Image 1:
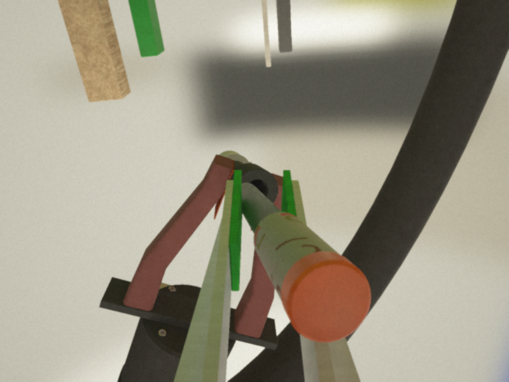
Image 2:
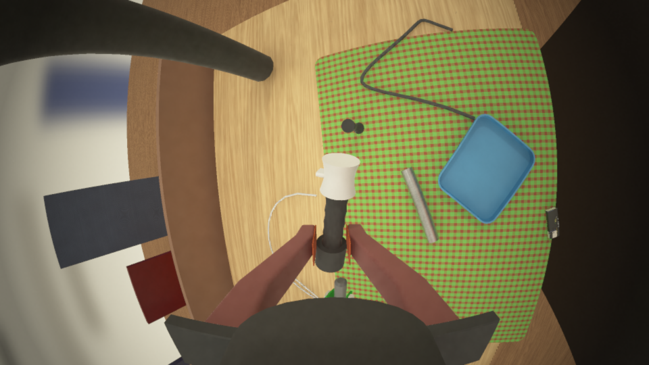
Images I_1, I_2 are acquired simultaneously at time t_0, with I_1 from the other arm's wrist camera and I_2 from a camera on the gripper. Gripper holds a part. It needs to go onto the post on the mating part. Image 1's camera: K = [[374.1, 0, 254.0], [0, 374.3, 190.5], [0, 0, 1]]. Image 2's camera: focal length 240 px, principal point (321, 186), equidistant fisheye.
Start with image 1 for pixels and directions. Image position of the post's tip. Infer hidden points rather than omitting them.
(245, 194)
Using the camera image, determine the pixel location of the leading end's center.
(257, 190)
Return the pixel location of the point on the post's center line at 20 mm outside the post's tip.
(239, 186)
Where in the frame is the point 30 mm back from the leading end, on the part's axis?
(244, 179)
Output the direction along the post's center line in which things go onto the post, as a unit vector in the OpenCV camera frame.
[0.16, 0.16, -0.97]
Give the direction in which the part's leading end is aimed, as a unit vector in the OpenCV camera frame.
[0.23, 0.21, -0.95]
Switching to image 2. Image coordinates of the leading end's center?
(329, 262)
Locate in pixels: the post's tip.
(340, 280)
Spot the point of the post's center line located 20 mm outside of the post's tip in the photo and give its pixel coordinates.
(341, 264)
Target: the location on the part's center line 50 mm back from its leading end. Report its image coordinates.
(336, 205)
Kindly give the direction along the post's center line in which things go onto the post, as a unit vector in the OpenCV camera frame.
[0.02, 0.87, 0.49]
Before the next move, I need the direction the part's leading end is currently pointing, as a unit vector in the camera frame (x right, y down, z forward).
[-0.06, 0.88, 0.47]
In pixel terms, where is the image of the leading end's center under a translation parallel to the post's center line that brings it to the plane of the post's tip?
(329, 280)
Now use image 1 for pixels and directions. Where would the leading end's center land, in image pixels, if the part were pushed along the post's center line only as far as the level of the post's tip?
(265, 198)
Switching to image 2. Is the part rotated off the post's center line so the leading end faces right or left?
Left
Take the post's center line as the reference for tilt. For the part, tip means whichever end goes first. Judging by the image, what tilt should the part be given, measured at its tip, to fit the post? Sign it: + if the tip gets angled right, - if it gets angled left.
5°
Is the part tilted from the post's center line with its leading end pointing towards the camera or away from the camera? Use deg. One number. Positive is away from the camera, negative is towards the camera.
-1
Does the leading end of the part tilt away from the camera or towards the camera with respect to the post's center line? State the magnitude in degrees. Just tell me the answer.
Towards, 1 degree
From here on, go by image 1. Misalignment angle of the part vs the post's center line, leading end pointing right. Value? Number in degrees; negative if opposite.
4
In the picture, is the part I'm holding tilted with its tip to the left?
No
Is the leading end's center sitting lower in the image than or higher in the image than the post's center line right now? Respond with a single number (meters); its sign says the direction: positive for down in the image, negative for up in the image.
0.0023
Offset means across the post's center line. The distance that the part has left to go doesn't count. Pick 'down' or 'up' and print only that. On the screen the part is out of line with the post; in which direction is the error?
down
